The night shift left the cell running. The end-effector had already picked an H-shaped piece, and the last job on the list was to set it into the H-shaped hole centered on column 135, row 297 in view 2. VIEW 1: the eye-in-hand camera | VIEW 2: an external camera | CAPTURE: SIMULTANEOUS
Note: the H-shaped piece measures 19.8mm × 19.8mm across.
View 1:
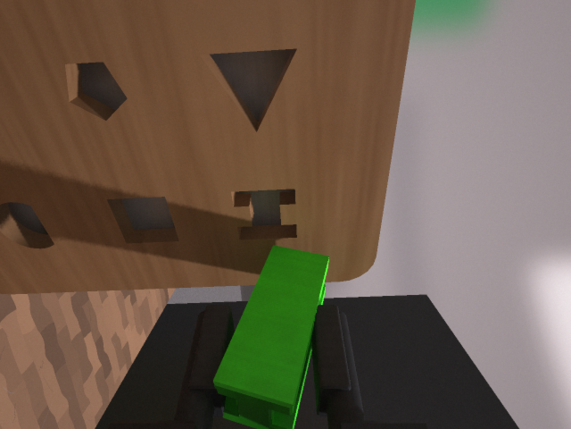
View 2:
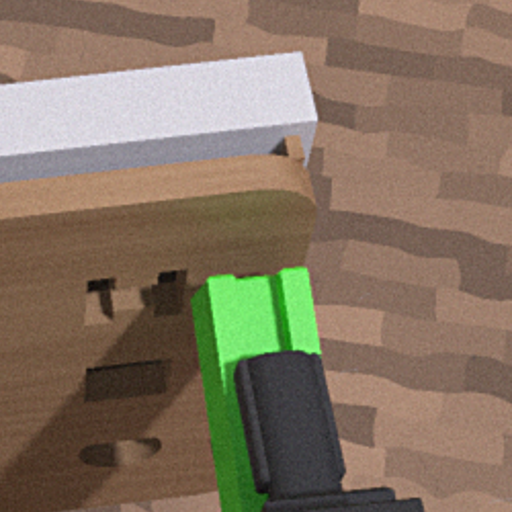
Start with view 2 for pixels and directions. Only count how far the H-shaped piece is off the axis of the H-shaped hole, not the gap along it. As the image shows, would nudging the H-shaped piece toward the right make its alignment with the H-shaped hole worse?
Yes
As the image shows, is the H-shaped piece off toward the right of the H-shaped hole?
Yes
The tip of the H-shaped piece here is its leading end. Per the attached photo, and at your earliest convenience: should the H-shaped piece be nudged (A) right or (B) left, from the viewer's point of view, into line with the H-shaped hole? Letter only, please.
B
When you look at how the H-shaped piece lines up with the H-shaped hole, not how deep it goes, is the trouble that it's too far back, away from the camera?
No
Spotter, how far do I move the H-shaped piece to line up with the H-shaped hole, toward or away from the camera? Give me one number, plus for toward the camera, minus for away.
-7.6 mm
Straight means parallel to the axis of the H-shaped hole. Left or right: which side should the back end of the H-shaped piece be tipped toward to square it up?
Right
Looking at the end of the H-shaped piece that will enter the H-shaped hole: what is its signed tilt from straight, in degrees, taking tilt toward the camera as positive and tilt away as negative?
16°
